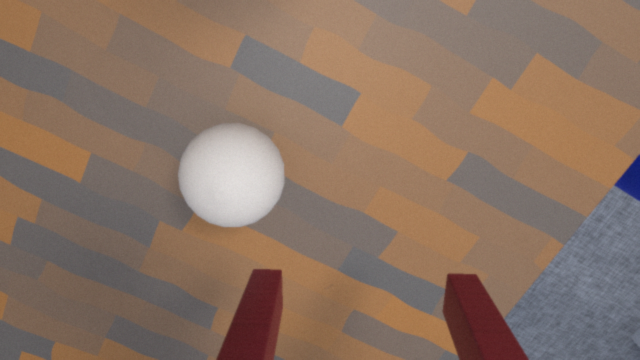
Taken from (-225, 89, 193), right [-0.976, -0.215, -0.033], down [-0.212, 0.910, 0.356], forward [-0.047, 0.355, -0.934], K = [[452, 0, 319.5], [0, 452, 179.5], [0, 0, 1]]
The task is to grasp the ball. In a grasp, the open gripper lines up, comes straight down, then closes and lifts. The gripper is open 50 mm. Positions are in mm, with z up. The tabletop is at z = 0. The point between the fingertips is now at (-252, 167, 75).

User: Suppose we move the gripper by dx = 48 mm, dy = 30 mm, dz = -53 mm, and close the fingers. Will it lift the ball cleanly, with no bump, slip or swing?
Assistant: No.

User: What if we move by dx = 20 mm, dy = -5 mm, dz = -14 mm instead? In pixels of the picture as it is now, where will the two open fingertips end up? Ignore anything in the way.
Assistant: (232, 241) and (382, 244)

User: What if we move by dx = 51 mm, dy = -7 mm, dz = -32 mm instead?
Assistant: (158, 194) and (294, 196)

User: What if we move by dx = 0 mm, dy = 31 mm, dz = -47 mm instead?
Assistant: (281, 284) and (397, 287)

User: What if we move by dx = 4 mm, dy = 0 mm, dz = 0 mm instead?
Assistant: (268, 286) and (431, 290)
